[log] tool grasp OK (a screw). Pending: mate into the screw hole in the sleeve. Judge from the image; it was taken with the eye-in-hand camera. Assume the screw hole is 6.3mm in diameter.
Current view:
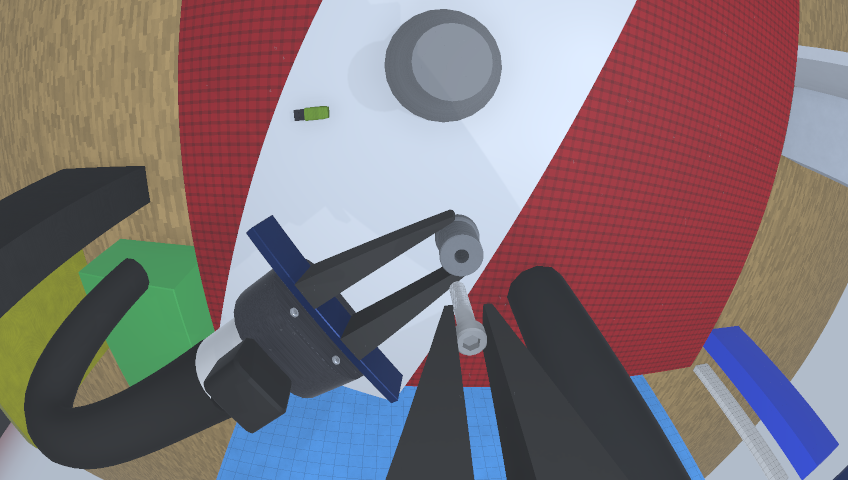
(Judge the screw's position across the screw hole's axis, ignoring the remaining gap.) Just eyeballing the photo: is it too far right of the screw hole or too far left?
It's too far left.
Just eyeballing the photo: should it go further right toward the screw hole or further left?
It should go further right.
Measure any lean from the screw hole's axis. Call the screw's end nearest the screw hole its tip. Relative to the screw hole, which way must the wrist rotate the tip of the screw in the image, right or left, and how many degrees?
Right, 2 degrees
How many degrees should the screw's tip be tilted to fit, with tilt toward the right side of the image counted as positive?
2°
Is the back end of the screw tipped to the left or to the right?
right
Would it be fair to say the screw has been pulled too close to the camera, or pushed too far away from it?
pushed
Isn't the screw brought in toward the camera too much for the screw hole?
No
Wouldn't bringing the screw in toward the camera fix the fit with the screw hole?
Yes
